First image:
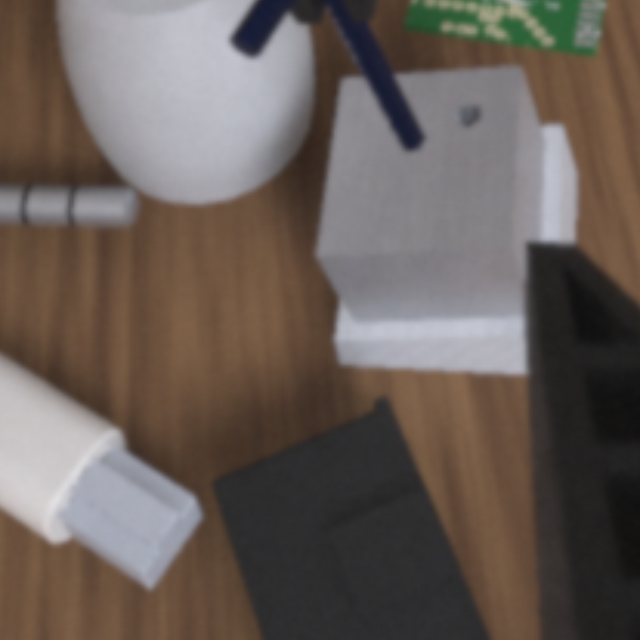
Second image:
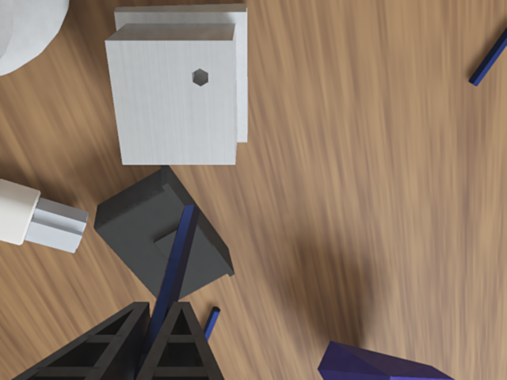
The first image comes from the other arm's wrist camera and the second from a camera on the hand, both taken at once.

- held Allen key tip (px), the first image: (412,141)
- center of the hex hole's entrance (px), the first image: (468,114)
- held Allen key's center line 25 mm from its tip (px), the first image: (352,25)
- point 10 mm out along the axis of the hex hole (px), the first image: (453,75)
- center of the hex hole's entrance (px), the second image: (200,77)
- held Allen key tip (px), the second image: (191,211)
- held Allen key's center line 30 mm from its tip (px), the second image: (161,319)
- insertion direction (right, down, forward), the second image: [0.00, -0.48, 0.87]
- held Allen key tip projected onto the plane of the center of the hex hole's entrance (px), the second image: (202,158)
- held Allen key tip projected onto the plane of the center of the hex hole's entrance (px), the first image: (455,239)
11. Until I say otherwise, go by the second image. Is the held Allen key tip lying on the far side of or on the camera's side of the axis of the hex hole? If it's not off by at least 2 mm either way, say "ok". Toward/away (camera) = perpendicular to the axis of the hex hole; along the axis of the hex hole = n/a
far side
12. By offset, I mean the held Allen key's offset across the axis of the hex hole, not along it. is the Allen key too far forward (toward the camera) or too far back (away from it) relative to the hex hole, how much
too far back, 19.5 mm
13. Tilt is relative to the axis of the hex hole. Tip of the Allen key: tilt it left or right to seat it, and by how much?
Left by 1.7°
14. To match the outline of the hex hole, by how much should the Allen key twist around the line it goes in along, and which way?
Anticlockwise, 23.7°.
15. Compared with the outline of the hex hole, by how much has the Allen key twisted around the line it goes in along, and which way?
Clockwise, 23.7°.
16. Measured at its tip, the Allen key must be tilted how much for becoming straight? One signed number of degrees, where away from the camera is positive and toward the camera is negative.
+1.5°
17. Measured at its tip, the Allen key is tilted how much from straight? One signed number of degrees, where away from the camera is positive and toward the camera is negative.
-1.5°
